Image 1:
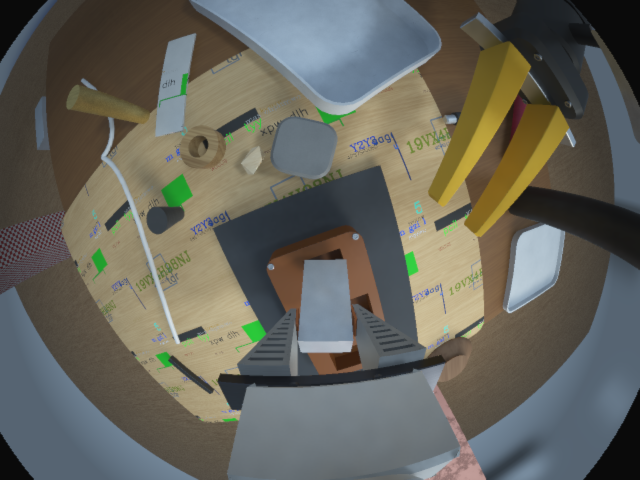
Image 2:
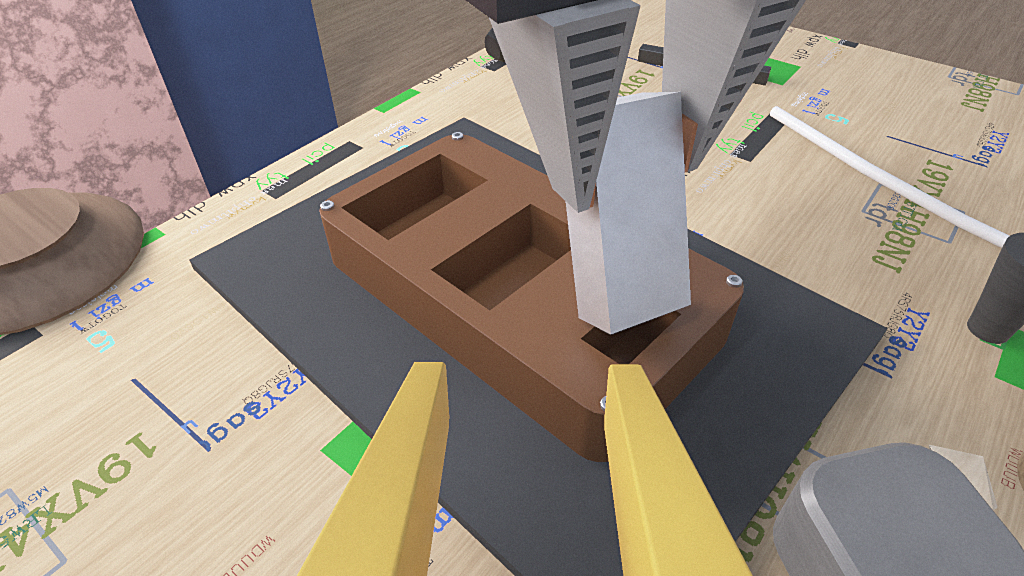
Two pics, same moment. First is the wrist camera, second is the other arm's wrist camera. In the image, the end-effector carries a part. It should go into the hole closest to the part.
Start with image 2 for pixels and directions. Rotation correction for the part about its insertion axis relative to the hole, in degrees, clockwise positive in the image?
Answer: -17
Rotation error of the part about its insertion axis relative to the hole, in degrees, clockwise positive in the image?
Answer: +17
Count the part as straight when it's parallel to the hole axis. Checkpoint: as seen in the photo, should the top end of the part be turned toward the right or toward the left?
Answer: right
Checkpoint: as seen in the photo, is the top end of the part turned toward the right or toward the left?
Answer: left
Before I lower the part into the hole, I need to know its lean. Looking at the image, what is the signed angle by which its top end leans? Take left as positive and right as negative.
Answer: 14°
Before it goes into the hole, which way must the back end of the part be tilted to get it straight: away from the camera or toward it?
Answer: The back end must be tilted 22° toward the camera.
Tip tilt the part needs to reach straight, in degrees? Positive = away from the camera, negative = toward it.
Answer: +22°
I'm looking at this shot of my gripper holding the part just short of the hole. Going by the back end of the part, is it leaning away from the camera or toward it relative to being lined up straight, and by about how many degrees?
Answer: Away from the camera, 22°
